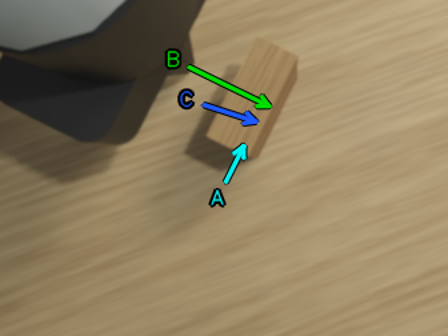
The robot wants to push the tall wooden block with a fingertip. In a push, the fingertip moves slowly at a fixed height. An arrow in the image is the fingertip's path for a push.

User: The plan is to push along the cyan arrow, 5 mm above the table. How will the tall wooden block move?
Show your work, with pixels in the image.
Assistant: The push goes from (225, 181) to (243, 146).
In the image, it goes mostly up.
The center of mass is at (257, 104). Projected to the push's height, it's at (261, 110).
The push's line passes through the center of mass.
Pushing up, through the center of mass, slides it with almost no turn.
Answer: It slides along with almost no turn.
